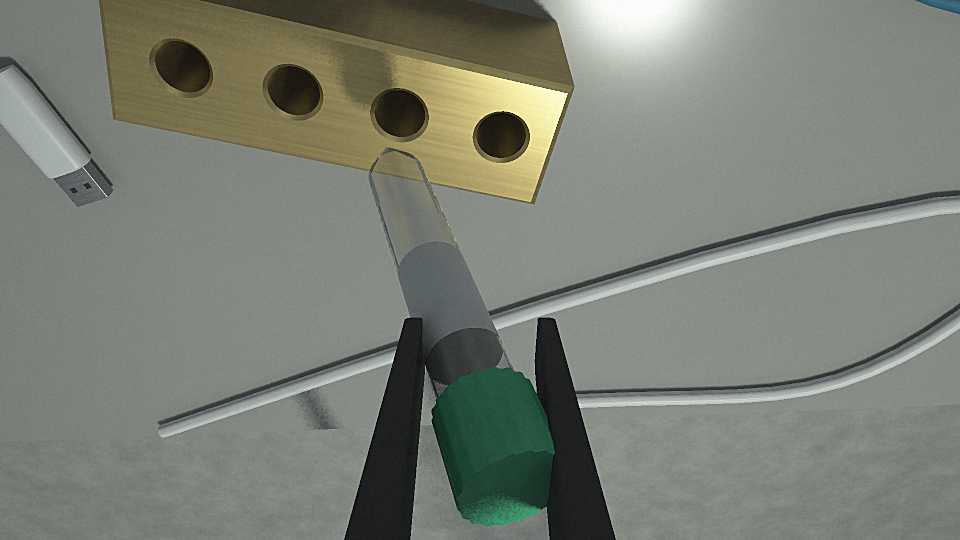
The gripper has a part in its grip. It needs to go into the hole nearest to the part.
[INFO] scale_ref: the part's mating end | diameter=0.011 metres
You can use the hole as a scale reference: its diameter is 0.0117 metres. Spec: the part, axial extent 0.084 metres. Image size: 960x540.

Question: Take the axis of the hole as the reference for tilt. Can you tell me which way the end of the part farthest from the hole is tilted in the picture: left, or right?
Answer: Right
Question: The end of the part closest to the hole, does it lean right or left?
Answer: It leans left.
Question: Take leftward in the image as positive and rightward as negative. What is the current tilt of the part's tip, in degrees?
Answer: 15°
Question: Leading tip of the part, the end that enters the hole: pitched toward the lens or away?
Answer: Away
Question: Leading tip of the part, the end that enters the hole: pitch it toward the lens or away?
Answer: Toward the lens
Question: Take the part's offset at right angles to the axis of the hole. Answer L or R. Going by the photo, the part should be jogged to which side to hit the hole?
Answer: R
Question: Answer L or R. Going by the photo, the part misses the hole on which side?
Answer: L
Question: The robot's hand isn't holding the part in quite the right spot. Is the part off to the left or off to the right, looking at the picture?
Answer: It's off to the left.
